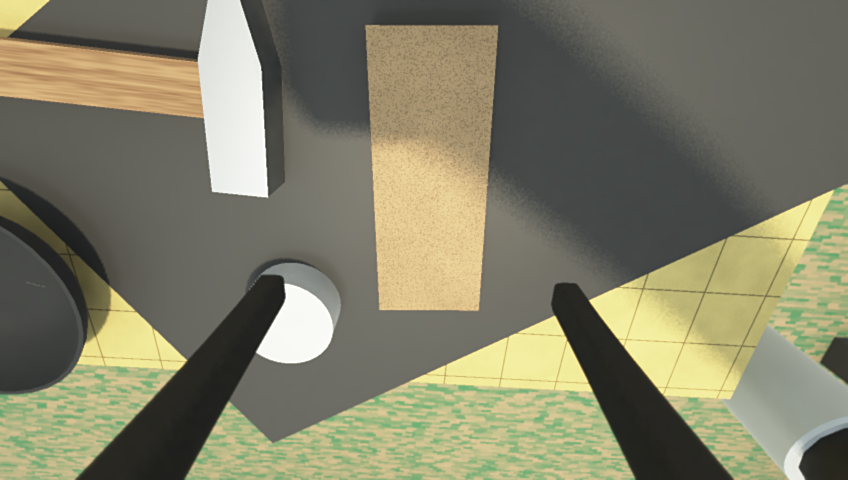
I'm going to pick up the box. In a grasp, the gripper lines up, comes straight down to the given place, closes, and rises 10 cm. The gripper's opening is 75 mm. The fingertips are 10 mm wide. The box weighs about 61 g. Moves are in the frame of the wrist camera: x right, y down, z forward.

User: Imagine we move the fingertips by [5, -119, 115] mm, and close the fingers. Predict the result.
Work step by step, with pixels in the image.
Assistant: Open fingertips: [363, 52] and [496, 56]
Their height above the table: 5 mm
Way in: clear.
The fingers overlap it by 15 mm from their tips.
Width at the pads: 67 mm
Once gripped, the pads press on it head-on.
Weight: about 61 g
Center of mass: [430, 183], 73 mm horizontally from the middle of where it's gripped
The pads can hold that.
Answer: It's held firmly, and lifts cleanly.

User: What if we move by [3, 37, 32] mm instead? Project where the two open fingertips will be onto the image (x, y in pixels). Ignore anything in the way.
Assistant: [323, 379] and [532, 384]

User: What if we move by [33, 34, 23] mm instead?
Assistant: [407, 382] and [630, 387]
